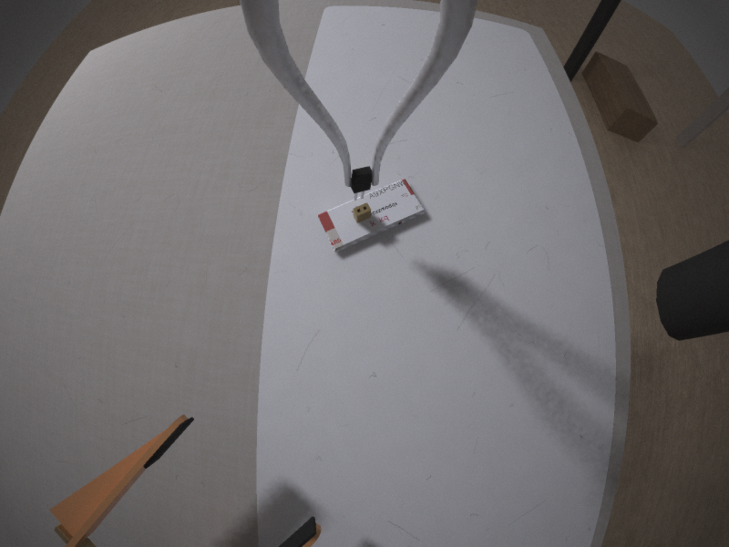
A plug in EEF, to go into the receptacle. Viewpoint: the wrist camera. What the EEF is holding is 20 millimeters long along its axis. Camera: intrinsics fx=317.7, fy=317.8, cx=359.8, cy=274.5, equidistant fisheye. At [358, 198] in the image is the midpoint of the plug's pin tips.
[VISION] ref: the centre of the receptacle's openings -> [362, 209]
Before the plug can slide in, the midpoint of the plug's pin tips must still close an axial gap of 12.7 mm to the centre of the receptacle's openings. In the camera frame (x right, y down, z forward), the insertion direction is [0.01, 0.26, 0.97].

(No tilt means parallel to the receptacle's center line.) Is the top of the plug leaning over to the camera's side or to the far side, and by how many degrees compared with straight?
To the far side, 9 degrees.
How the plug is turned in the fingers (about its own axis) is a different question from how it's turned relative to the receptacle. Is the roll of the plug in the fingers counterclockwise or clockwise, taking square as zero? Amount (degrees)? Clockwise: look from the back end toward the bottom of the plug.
Hard to tell from this view: somewhere between 15° counterclockwise and 46° counterclockwise. A closer look or another angle would help.
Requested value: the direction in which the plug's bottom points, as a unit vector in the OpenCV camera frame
[-0.10, 0.40, 0.91]
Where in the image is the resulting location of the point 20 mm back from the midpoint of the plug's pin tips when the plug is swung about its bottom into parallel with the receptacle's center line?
[358, 176]
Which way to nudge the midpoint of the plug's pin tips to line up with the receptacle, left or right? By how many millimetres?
Right, 1.7 mm
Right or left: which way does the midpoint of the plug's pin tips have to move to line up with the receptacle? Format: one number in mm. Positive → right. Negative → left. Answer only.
1.7
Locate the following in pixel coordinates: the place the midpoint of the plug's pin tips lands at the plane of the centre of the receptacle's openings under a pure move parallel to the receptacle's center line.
[358, 210]
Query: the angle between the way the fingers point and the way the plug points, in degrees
11°
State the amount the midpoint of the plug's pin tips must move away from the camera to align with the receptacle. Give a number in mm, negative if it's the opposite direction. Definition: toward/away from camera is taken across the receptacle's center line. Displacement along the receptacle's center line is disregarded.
0.7
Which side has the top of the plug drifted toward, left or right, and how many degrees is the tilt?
Right, 6°
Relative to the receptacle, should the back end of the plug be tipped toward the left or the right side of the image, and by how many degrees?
Toward the left side, 6 degrees
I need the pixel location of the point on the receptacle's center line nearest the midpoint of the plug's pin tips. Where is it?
[362, 197]
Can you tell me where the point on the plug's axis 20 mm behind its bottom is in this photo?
[363, 171]
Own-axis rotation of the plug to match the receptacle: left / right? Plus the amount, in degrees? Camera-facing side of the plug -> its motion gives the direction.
Hard to tell from this view: somewhere between 11° left and 19° right. A closer look or another angle would help.
